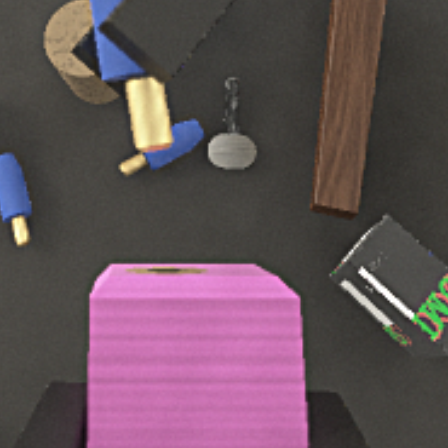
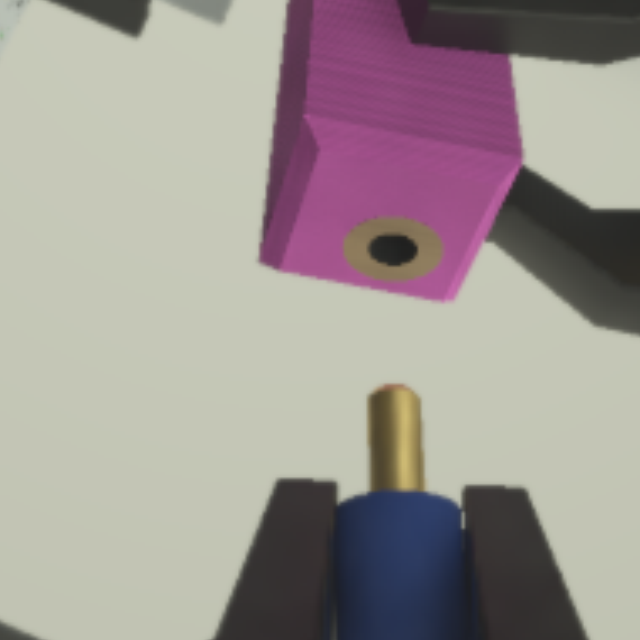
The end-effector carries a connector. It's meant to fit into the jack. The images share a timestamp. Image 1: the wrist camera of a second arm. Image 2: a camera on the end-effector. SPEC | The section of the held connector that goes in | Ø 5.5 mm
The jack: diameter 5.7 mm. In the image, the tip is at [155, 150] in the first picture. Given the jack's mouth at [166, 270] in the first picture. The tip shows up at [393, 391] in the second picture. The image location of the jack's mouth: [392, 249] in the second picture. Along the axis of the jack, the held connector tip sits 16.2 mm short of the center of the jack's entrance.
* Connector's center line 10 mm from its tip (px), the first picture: [143, 81]
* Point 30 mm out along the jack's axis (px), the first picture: [163, 55]
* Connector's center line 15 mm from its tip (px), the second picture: [400, 558]
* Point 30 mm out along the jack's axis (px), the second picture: [395, 525]
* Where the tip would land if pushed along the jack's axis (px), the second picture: [392, 257]
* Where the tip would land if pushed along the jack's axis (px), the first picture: [156, 270]
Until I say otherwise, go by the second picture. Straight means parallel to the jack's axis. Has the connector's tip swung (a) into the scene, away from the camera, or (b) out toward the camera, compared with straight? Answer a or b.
b
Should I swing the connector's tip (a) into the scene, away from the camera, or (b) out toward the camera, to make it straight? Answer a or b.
a
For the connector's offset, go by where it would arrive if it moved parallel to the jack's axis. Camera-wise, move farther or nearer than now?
Nearer
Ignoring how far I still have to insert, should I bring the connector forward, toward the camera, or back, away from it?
I should bring it forward.
